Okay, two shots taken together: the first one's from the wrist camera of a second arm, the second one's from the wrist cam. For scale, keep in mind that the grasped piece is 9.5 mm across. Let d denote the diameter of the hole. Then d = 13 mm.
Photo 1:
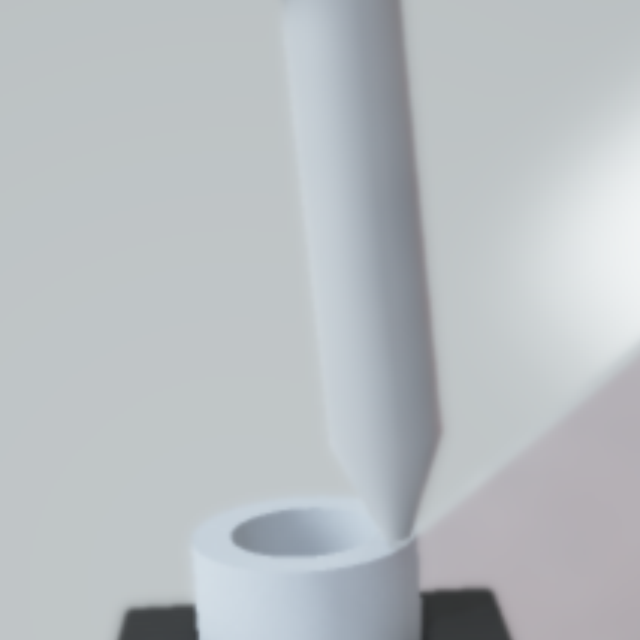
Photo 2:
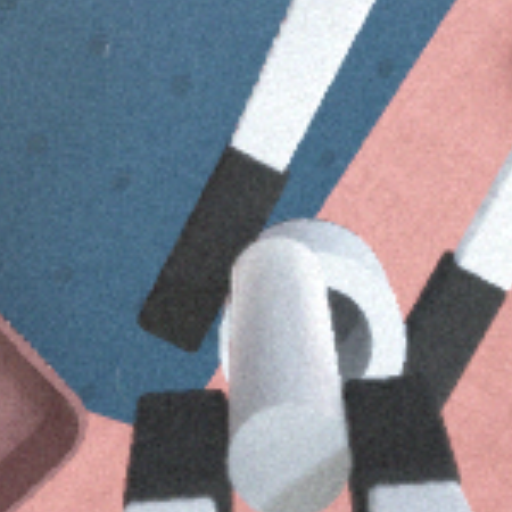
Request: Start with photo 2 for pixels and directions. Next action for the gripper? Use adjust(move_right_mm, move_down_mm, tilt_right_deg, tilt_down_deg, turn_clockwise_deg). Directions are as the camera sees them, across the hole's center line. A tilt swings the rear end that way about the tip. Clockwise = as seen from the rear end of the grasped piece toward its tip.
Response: adjust(4.0, 9.1, -1, -6, 0)
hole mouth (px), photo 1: [304, 531]
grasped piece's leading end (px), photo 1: [396, 537]
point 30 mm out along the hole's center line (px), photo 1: [284, 185]
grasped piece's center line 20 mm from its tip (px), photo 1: [372, 299]
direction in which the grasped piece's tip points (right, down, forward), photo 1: [0.12, 0.96, 0.27]
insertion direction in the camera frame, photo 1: [0.07, 0.93, 0.36]
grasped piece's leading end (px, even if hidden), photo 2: [275, 261]
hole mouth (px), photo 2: [312, 344]
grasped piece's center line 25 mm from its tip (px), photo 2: [280, 328]
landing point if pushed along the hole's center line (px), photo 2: [275, 260]
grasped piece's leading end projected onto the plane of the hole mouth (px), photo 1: [397, 550]
